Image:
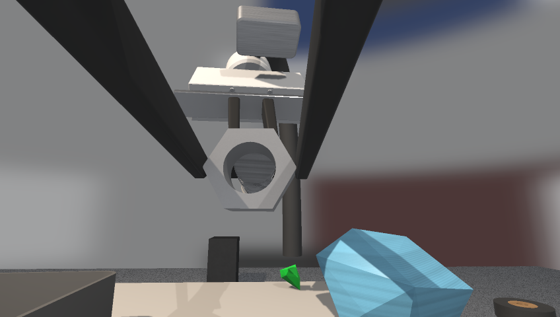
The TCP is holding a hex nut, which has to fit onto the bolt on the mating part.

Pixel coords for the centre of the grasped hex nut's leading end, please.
(253,175)

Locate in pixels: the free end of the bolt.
(254,162)

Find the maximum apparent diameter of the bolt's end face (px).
39 px

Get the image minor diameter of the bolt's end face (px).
38 px

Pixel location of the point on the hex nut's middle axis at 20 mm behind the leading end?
(249,167)

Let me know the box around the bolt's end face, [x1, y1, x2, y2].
[234, 143, 274, 182]

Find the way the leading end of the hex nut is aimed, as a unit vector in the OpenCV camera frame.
[0.01, 0.24, 0.97]

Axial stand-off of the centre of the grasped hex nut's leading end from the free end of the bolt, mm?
Unclear from nearly end-on: about 0 to 10 mm. A side view would settle it.

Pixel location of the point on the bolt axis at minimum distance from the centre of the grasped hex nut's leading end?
(254,161)

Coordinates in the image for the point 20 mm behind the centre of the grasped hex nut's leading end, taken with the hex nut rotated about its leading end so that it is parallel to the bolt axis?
(253,167)

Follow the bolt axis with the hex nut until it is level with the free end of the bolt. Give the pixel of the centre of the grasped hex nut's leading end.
(253,175)

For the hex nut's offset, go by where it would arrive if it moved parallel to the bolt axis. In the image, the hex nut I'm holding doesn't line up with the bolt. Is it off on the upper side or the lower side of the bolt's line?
lower

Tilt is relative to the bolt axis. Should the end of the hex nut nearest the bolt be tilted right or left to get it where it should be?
left

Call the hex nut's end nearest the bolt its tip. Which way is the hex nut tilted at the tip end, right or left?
Right

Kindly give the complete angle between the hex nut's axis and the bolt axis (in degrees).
5°
